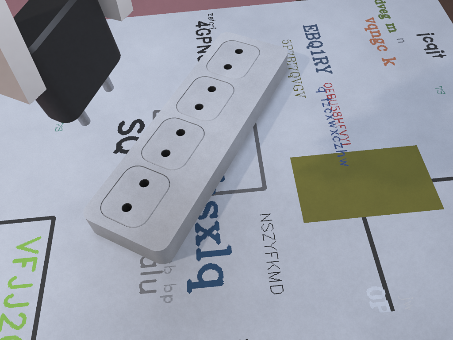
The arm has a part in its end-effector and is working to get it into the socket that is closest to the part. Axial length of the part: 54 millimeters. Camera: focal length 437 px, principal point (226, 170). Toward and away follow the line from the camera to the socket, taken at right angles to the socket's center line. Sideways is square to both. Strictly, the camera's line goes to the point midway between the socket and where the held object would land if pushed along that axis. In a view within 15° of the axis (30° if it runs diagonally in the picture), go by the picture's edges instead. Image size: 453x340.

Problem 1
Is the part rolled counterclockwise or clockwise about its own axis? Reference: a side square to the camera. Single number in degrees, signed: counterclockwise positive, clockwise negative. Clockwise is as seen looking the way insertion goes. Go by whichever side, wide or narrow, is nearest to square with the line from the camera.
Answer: 33
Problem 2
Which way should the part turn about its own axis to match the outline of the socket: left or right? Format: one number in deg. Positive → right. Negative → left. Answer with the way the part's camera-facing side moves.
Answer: -1
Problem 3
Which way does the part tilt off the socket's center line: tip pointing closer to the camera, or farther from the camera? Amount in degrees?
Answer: farther, 8 degrees
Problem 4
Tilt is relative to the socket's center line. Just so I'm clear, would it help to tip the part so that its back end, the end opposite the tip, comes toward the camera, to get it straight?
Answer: No
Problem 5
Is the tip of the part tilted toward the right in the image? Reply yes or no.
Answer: yes
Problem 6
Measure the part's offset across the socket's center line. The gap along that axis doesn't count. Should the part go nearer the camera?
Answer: No
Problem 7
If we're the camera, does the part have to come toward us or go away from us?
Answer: away from us
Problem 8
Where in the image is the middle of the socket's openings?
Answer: (135, 195)
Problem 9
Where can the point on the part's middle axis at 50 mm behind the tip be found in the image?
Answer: (47, 18)
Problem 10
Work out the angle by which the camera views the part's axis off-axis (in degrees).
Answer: 40 degrees
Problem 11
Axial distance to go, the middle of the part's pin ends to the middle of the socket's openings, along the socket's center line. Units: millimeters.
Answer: 84 mm
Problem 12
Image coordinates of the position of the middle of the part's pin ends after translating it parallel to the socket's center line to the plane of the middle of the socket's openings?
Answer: (139, 204)
